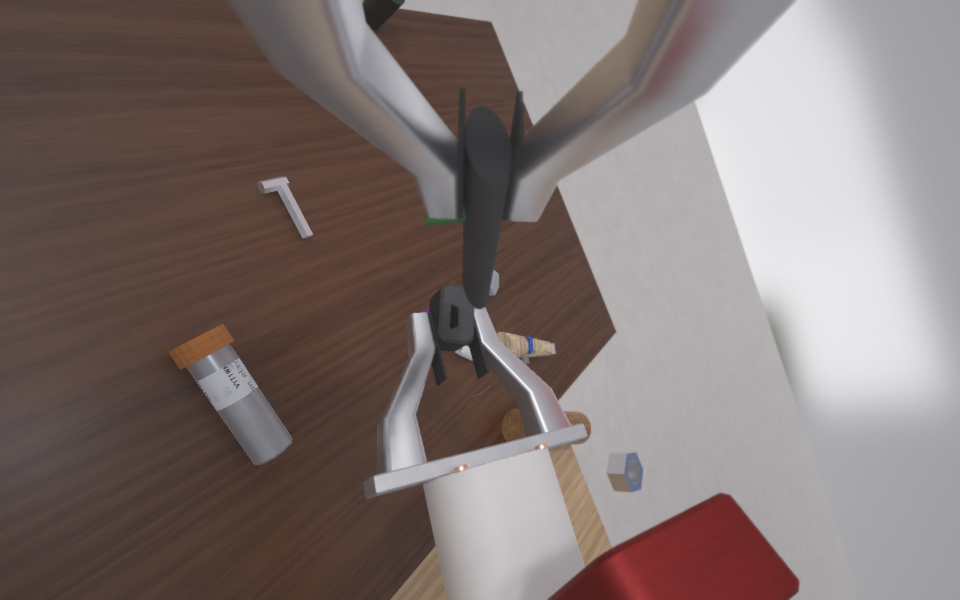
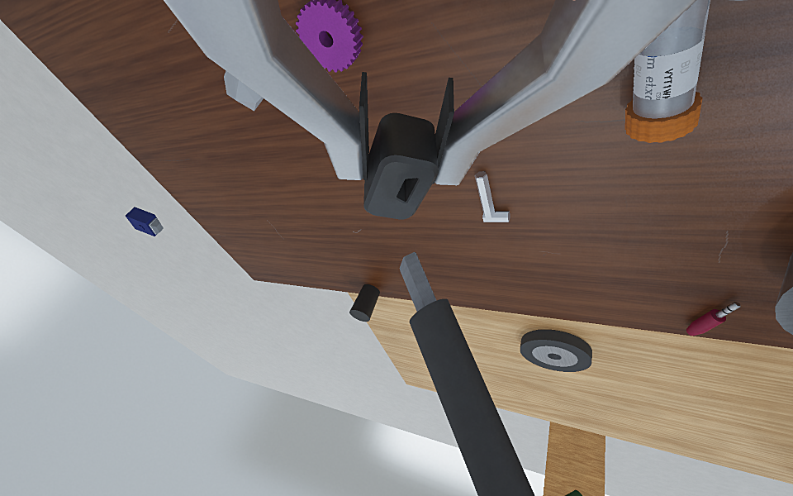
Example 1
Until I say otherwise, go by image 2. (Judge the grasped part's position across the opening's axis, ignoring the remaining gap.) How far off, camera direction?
1.6 mm too far from the camera.
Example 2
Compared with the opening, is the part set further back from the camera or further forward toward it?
Further back
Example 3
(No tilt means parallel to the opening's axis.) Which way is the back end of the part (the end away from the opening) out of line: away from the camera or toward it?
Away from the camera
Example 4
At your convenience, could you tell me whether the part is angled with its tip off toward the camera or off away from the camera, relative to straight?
Toward
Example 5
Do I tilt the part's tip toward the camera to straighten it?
No.
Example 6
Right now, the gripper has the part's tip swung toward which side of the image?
Left
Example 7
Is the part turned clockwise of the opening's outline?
No.
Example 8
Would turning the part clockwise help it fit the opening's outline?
Yes.
